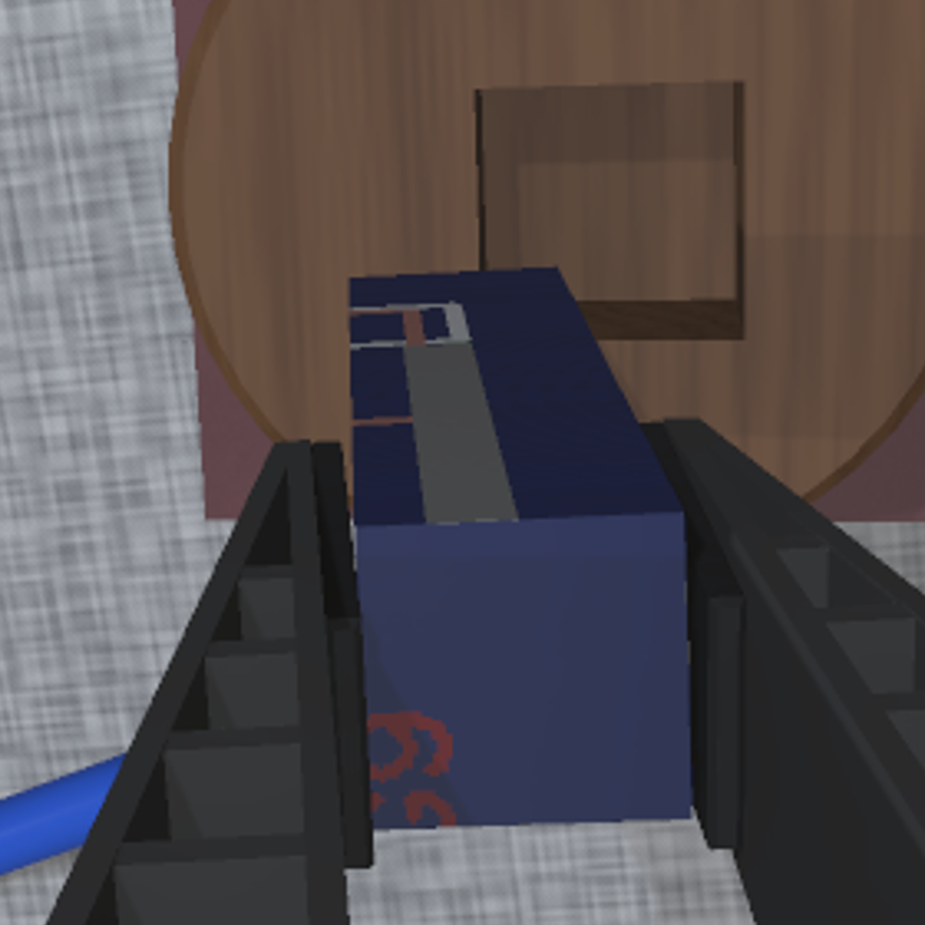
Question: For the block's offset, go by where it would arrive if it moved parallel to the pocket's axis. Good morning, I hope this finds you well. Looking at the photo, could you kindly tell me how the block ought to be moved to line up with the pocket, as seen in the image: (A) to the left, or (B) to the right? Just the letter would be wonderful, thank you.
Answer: B
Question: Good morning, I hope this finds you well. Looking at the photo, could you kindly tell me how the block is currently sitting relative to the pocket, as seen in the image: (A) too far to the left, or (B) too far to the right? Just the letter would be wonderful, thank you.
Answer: A
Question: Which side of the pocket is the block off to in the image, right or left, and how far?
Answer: Left, 14.0 mm
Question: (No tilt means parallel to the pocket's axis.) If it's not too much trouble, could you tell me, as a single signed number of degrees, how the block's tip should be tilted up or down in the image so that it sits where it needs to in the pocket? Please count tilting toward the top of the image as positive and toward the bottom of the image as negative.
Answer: +3°
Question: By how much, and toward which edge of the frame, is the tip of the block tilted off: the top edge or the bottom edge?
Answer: 3° toward the bottom edge
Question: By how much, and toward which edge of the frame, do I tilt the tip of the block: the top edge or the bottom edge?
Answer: 3° toward the top edge
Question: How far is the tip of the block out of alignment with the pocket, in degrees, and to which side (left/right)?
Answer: 6 degrees, left
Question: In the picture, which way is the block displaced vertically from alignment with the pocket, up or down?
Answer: Down
